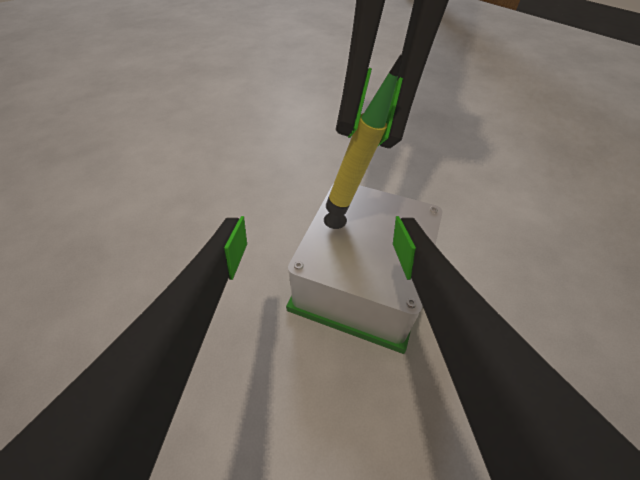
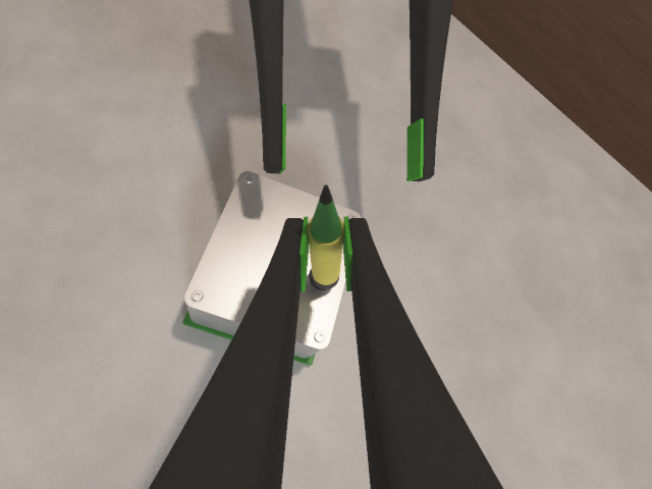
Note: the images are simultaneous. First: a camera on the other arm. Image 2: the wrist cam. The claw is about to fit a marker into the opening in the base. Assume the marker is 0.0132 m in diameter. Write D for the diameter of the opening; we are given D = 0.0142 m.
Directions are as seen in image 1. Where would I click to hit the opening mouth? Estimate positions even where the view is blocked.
(335, 220)

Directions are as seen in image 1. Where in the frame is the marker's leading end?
(335, 209)

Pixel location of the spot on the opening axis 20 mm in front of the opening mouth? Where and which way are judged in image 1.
(336, 195)

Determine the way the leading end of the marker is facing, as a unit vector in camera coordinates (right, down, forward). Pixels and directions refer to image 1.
[-0.26, 0.61, 0.75]

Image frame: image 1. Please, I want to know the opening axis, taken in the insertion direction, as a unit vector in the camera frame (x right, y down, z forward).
[-0.01, 0.63, 0.78]

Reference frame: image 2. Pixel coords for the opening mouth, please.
(322, 276)

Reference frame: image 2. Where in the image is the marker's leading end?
(325, 277)

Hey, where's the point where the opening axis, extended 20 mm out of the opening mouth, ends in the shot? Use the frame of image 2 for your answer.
(332, 263)

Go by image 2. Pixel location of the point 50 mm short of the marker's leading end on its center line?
(325, 237)

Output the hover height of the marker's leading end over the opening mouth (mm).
7.1 mm

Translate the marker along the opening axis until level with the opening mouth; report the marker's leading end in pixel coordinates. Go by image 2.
(322, 281)

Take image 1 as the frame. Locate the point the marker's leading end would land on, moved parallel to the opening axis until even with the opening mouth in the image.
(335, 217)

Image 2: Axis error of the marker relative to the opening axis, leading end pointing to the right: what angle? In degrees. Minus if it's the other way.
14

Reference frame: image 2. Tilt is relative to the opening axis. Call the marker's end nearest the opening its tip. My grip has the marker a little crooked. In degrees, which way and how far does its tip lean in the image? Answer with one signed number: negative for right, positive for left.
-14°

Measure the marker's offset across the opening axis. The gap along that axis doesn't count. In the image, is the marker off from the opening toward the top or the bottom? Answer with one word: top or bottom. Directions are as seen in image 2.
bottom

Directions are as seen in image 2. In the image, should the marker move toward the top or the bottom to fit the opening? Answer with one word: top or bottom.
top

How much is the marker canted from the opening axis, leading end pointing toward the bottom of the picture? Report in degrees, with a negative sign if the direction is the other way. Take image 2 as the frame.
-1
